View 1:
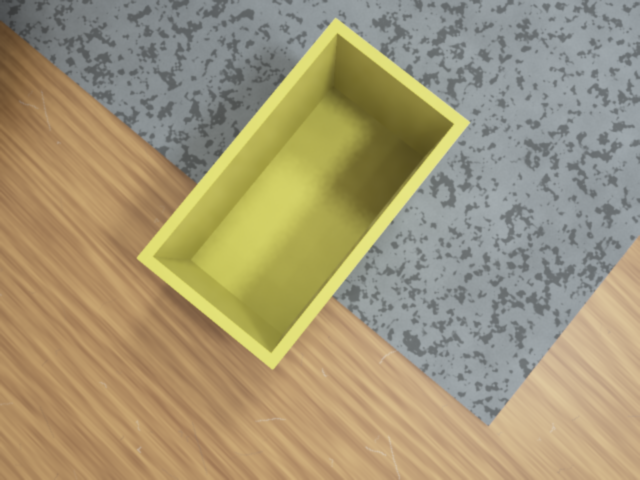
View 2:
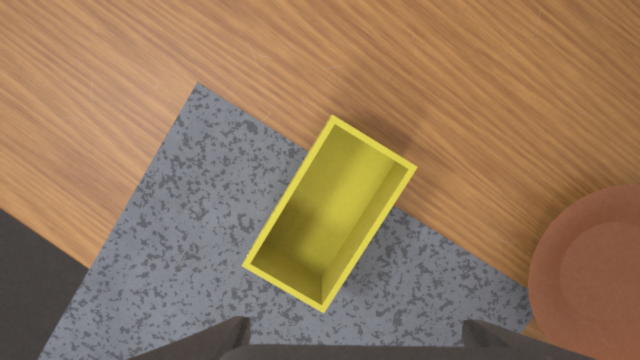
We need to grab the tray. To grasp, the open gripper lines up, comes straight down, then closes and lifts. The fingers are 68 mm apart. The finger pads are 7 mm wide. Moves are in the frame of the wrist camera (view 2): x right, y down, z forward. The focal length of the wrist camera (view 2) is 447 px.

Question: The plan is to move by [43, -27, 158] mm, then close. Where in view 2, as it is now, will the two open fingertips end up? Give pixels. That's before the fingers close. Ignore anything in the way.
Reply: [350, 210] and [450, 211]

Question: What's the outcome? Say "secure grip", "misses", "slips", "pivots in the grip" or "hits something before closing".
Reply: secure grip

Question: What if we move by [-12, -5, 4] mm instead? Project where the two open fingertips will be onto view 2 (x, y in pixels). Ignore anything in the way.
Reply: [217, 309] and [421, 312]

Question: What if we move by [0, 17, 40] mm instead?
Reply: [265, 336] and [430, 338]

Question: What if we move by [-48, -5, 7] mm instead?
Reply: [111, 305] and [312, 308]

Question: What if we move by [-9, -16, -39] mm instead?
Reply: [188, 313] and [477, 317]

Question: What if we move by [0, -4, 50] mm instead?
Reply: [268, 281] and [424, 283]

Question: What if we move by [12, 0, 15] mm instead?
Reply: [291, 313] and [483, 316]
